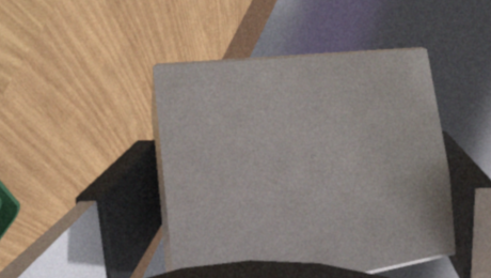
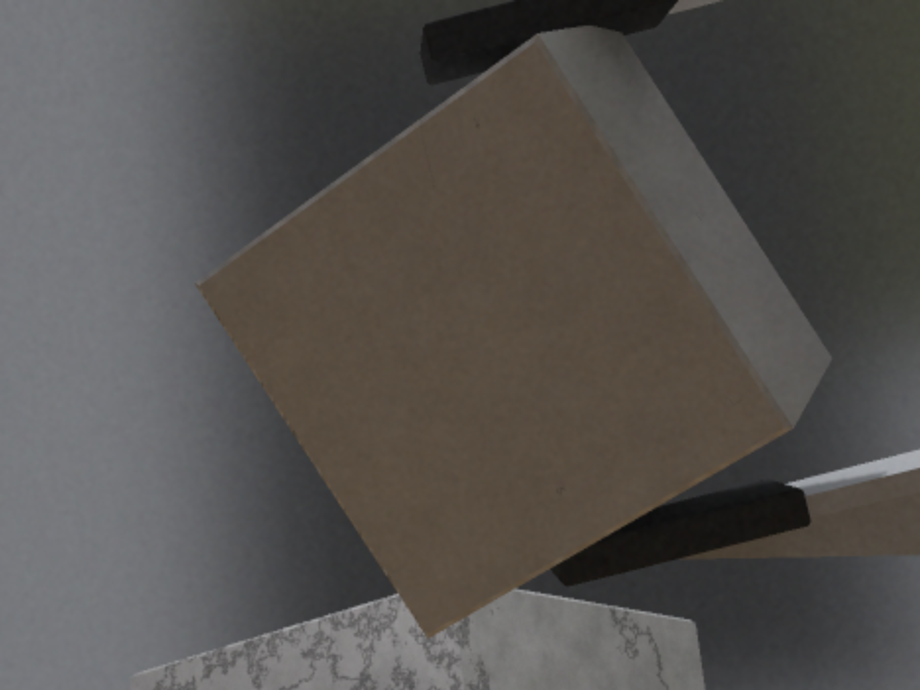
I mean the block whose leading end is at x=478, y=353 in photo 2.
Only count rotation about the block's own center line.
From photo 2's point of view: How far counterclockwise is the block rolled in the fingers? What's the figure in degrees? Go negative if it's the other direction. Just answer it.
18
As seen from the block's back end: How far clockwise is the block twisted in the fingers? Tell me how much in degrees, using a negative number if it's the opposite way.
18
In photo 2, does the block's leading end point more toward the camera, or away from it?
toward
